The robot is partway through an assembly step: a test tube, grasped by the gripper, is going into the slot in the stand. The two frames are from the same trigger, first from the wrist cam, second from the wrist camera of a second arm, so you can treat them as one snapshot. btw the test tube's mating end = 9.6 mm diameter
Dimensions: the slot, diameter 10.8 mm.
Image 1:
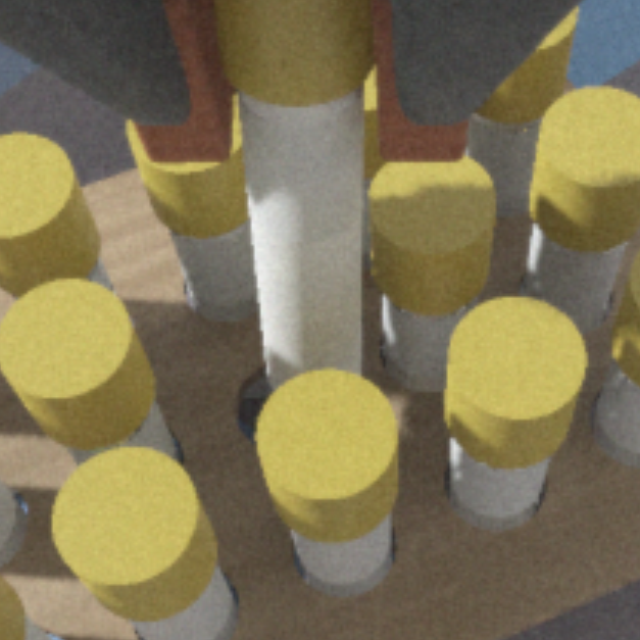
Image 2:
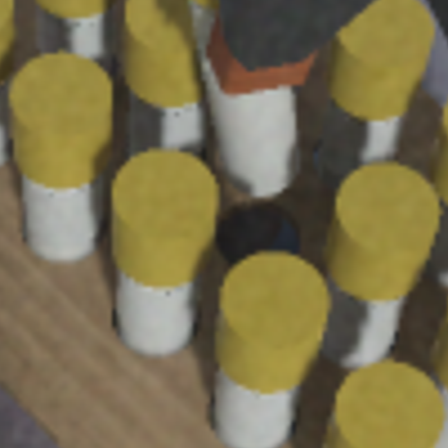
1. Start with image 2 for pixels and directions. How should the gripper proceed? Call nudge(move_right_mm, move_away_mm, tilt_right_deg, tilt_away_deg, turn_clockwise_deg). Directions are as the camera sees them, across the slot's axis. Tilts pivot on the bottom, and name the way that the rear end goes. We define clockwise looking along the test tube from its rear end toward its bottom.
nudge(0.9, -4.2, 9, 3, 0)
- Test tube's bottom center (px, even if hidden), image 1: x=314, y=374
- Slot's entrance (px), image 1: x=283, y=405
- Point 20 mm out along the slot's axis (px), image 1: x=264, y=317
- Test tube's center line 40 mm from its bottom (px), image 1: x=299, y=66
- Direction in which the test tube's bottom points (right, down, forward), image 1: [-0.01, 0.59, 0.80]
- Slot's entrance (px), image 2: x=258, y=236
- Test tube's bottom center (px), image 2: x=261, y=165
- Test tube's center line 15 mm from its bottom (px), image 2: x=251, y=99
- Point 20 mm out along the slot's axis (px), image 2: x=271, y=151
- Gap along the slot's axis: 10 mm
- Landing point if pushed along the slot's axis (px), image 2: x=255, y=207
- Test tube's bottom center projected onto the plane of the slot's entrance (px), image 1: x=321, y=414

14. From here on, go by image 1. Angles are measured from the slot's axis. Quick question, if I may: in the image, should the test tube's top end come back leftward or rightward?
It should come back 3.8° leftward.

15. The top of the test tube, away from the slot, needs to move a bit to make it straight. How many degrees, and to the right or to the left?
3.8° to the left
